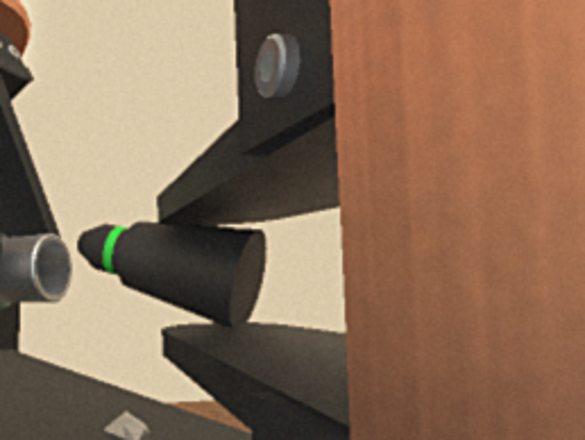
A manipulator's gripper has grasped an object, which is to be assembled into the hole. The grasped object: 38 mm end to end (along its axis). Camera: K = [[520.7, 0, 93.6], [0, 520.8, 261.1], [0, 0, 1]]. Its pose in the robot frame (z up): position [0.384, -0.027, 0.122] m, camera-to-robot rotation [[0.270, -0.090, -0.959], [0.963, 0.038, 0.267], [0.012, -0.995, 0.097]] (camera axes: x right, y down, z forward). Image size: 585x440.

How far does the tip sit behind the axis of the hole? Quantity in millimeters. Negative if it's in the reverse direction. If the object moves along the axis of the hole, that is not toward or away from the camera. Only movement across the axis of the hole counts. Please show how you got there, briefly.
Tip at [84, 242], hole at [54, 268]
Gap along the axis ≈ 3.3 mm
Pushed straight in, it lands at [72, 243]
Its miss has a component of 19.2 px away from the viewer
Scale that way ≈ 2.55 px/mm
Offset = 19.2 / 2.55 = 7.5 mm
Final answer: 7.5

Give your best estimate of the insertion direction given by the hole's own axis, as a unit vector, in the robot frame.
[-0.73, -0.68, 0.00]

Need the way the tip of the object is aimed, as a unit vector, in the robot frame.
[-0.71, -0.66, 0.24]

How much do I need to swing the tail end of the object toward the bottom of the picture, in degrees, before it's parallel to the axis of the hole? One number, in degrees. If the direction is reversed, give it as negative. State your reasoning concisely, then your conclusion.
Tip at [84, 242]
30 mm back along its center line: [209, 271]
If it were straight, that would be at [213, 233]
The difference has a component of 37.8 px toward the bottom of the picture
At about 5.12 px/mm, that's 37.8 / 5.12 = 7.4 mm
Its tail end leans asin(7.4 / 30) = 14° that way, so its tip points toward the top of the picture
Final answer: -14

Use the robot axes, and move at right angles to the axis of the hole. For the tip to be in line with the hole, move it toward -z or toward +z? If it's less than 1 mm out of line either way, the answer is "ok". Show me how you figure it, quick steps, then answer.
Move toward the bottom of the picture ≈ 5.2 mm, along [-0.09, 0.10, -0.99]
Move away from the viewer ≈ -7.5 mm, along [-0.68, 0.72, 0.13]
z: 5.2 × -0.99 + -7.5 × 0.13 = -6.1 mm
Final answer: -z

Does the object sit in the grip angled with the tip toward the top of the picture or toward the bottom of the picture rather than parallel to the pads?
up

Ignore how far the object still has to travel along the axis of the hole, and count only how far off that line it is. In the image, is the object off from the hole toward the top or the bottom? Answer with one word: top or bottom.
top

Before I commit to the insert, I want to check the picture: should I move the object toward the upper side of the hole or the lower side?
Move it toward the lower side in the picture.

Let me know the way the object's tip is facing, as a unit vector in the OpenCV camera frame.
[-0.83, -0.21, 0.52]
